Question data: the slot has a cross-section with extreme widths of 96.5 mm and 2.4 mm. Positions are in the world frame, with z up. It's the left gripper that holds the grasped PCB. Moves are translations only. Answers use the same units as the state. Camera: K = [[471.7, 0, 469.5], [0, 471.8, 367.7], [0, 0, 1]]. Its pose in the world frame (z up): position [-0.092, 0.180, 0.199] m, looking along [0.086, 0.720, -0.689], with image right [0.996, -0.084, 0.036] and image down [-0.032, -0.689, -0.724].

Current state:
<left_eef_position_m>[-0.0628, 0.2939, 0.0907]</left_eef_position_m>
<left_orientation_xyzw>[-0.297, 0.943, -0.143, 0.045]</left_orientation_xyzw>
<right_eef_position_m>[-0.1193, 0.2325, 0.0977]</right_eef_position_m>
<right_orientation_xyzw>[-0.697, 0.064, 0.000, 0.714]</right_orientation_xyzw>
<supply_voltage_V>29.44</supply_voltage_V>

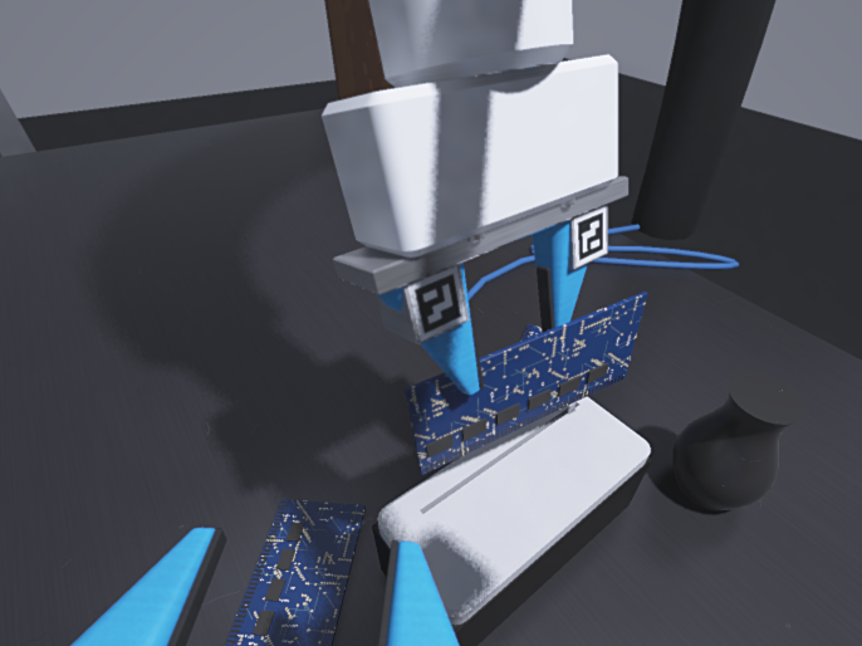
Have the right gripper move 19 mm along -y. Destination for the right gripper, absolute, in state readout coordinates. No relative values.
[-0.1193, 0.2135, 0.0977]

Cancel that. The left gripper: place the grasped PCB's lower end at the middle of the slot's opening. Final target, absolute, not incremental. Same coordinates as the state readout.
[-0.0678, 0.3021, 0.0602]

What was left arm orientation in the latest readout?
[-0.297, 0.943, -0.143, 0.045]
